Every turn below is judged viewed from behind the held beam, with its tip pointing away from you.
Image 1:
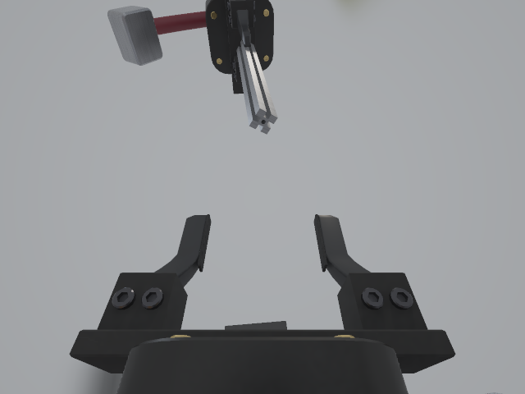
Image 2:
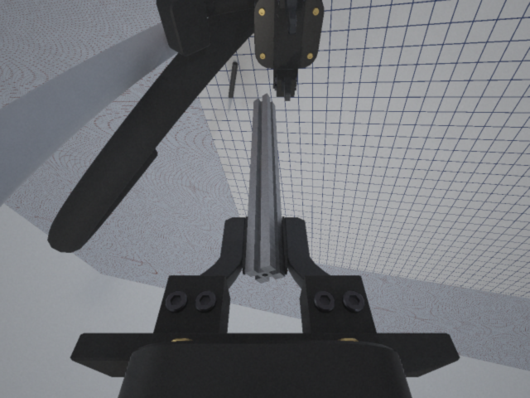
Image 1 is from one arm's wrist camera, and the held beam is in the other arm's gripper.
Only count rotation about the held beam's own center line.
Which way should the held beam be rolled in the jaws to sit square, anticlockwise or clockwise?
clockwise
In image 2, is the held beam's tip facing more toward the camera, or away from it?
away
